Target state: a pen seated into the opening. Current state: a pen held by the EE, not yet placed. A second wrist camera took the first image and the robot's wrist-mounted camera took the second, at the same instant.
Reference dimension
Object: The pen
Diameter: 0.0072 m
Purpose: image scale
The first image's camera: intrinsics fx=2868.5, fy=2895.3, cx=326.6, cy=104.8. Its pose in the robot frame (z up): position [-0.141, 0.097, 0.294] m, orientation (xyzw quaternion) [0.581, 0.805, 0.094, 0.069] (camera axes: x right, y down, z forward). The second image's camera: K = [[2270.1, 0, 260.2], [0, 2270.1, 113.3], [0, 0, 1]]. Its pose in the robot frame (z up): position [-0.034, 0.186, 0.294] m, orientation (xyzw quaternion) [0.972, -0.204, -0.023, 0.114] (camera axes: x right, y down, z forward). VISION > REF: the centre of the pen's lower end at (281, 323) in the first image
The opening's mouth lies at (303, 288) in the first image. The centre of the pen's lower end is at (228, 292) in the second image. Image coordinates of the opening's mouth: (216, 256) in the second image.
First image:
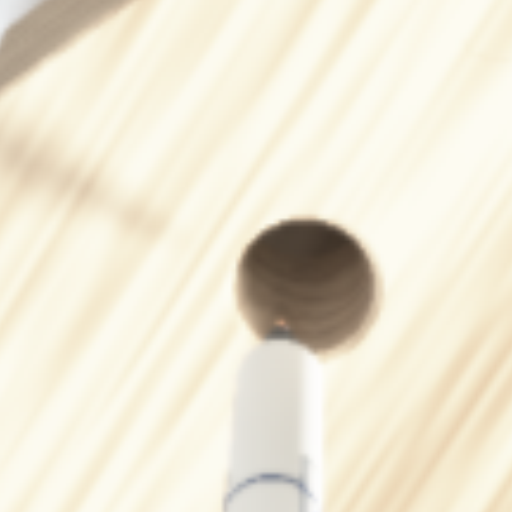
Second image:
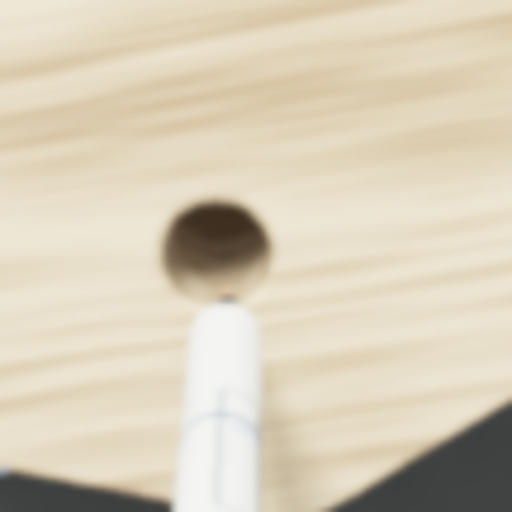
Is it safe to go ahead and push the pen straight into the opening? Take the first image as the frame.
Yes. It's lined up and straight, so slide it straight in.
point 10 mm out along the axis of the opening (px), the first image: (302, 322)
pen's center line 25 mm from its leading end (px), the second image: (224, 369)
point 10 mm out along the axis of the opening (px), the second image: (215, 283)
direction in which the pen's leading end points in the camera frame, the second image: [0.00, -0.23, 0.97]
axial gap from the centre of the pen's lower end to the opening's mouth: 9.5 mm
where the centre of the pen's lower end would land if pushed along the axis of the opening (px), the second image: (229, 266)
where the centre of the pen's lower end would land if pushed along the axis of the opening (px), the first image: (283, 291)
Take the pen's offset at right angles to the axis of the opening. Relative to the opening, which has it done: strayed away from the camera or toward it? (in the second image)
away
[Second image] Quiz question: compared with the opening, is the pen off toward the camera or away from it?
Away from it
